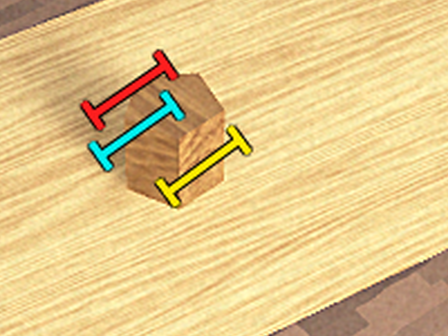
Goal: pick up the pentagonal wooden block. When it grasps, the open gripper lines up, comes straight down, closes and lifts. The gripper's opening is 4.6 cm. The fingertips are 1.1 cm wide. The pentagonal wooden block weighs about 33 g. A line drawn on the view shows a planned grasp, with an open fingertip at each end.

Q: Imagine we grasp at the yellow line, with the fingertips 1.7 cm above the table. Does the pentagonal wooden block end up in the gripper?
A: Yes
